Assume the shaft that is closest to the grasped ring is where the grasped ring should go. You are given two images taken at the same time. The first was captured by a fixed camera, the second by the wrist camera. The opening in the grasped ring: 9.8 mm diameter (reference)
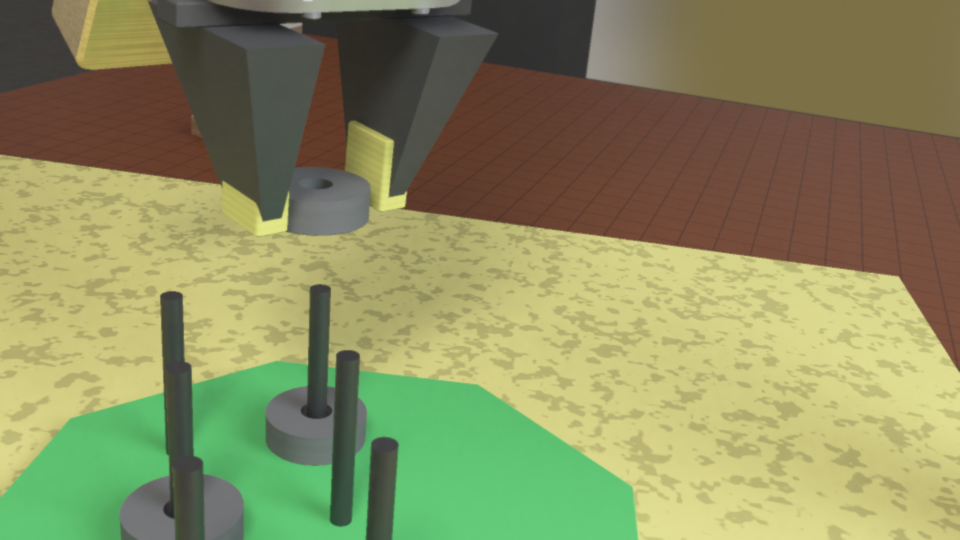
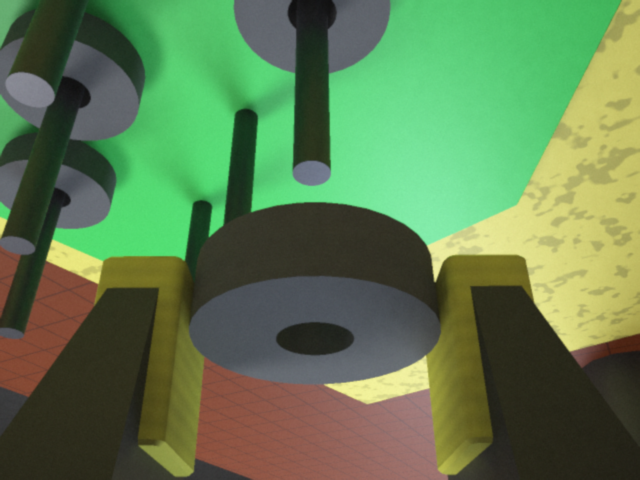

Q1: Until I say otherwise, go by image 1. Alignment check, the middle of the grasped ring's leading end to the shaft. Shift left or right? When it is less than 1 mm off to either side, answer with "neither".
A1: right
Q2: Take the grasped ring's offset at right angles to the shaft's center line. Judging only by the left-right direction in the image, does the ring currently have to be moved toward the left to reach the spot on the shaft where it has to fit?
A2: No
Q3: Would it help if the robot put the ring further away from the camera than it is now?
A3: No
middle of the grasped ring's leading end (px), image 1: (315, 216)
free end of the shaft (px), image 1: (320, 288)
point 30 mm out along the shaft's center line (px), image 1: (323, 191)
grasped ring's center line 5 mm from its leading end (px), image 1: (315, 200)
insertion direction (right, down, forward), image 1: [-0.09, 0.92, 0.39]
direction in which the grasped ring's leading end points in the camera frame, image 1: [-0.09, 0.92, 0.39]
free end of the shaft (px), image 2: (311, 173)
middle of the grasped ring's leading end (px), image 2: (315, 271)
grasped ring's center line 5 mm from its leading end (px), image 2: (315, 304)
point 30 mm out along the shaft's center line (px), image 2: (311, 348)
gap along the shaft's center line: 20.9 mm
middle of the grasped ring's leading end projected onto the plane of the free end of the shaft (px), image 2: (314, 154)
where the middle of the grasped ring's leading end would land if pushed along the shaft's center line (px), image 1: (313, 282)
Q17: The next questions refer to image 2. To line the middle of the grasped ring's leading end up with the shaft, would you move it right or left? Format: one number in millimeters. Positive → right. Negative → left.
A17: -0.5
